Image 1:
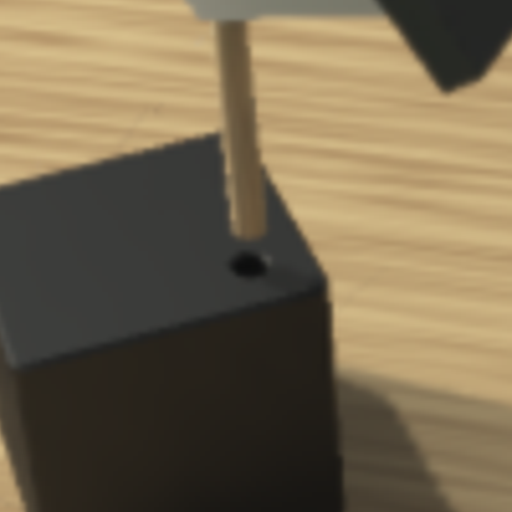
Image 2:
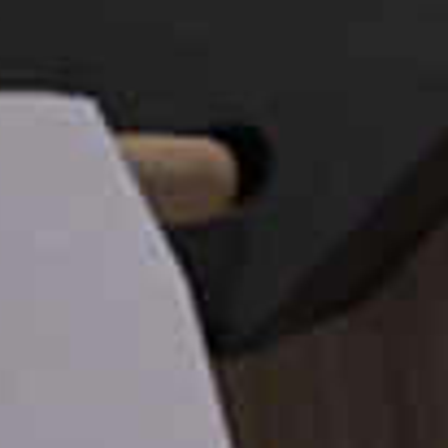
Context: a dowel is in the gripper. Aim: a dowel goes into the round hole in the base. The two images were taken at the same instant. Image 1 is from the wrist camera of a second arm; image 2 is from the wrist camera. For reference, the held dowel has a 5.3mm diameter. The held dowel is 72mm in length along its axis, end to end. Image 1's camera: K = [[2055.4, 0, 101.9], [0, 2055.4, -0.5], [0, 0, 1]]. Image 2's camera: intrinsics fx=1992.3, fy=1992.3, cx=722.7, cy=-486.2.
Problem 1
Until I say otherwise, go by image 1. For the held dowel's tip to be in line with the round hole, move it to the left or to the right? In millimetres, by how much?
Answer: 0.5 mm left
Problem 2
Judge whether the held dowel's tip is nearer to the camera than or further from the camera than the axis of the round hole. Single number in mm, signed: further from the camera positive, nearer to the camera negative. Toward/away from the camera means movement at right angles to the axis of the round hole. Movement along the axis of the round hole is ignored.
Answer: -0.7
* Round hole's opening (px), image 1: (250, 264)
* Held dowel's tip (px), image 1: (250, 228)
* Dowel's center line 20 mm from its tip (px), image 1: (238, 122)
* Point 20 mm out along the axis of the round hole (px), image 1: (240, 159)
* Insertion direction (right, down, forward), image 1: [0.11, 0.84, 0.52]
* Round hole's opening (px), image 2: (229, 167)
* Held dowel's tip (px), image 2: (196, 179)
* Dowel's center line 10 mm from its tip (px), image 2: (153, 181)
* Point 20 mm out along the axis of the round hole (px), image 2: (153, 168)
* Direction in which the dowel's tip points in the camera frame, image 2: [0.02, 0.31, 0.95]
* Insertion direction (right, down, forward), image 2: [0.00, 0.31, 0.95]
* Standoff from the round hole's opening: 7.6 mm
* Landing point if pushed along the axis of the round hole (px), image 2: (222, 179)
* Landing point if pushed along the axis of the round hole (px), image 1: (253, 267)
